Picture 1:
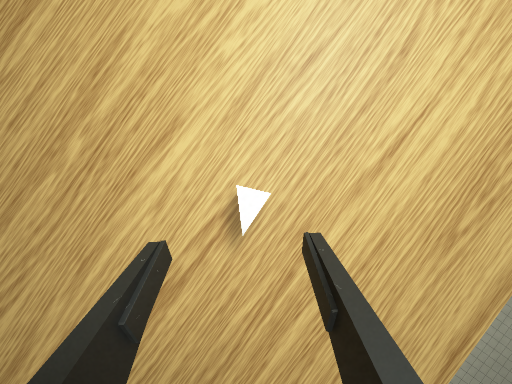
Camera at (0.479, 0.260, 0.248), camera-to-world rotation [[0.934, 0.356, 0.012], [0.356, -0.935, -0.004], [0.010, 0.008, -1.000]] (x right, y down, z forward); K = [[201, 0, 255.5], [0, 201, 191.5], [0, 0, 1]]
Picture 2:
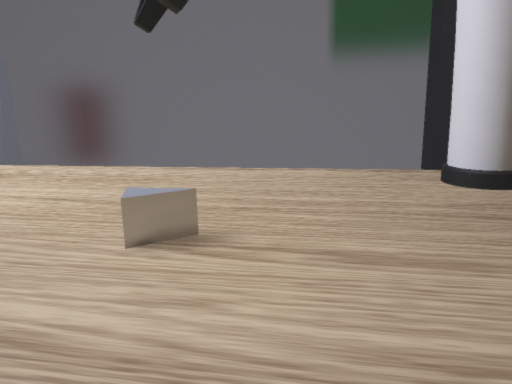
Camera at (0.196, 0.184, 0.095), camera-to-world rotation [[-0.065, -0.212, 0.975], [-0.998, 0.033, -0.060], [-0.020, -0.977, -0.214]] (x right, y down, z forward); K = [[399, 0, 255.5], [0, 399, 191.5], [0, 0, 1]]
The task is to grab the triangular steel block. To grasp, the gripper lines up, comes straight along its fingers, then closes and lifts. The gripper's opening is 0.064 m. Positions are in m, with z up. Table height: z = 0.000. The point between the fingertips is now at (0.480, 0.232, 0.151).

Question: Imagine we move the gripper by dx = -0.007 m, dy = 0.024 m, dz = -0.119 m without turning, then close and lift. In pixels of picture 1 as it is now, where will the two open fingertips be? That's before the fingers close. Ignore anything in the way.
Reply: (218, 193) and (278, 190)

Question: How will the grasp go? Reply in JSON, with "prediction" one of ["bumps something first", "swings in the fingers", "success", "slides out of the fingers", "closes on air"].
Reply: {"prediction": "success"}

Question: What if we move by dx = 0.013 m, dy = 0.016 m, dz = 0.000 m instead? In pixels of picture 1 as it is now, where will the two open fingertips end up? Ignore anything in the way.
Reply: (205, 227) and (338, 220)

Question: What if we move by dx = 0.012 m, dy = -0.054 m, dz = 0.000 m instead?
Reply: (152, 363) and (285, 354)

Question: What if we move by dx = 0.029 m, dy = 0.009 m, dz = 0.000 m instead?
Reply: (233, 252) and (365, 245)
